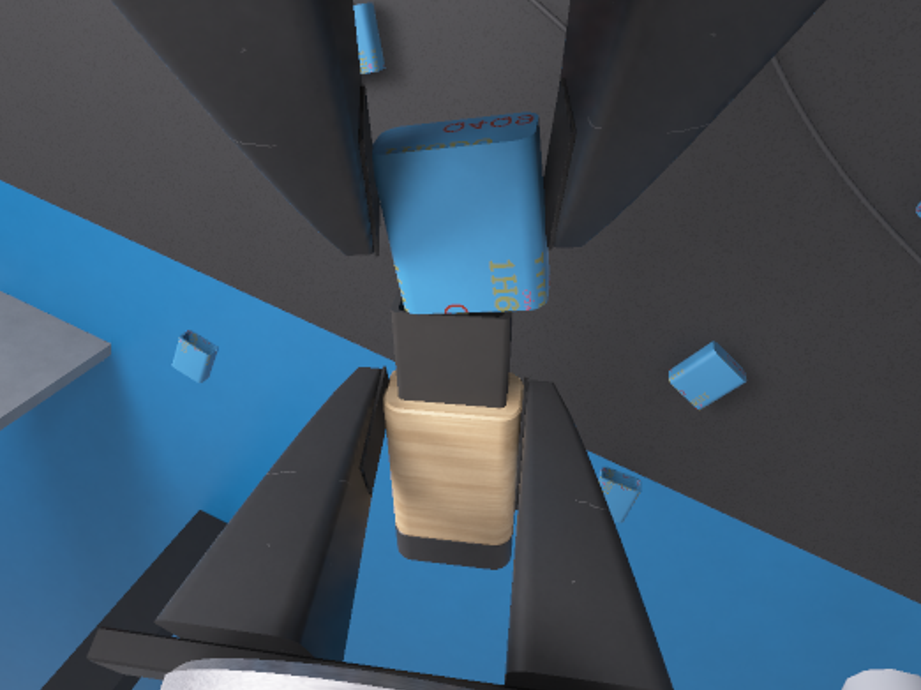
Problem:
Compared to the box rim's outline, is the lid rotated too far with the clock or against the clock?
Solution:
with
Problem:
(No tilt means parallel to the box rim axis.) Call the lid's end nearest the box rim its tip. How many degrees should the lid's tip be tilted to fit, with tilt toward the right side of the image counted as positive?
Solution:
-8°
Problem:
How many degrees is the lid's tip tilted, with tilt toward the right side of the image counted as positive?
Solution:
8°
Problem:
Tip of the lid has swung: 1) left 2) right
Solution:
2
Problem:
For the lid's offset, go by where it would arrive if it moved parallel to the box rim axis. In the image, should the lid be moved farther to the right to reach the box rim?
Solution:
No
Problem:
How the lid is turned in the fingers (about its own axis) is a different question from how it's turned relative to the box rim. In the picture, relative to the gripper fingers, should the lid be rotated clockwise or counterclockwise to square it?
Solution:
It should be rotated counterclockwise.
